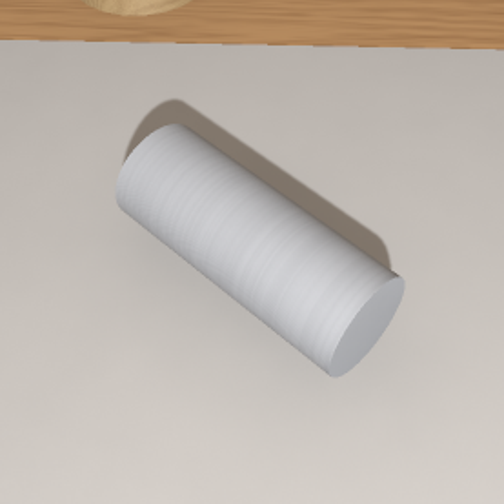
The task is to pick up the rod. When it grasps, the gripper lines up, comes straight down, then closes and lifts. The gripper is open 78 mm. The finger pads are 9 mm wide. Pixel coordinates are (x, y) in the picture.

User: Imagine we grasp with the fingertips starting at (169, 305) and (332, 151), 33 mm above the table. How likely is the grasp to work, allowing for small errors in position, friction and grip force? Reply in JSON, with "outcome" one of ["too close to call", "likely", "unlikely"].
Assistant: {"outcome": "unlikely"}
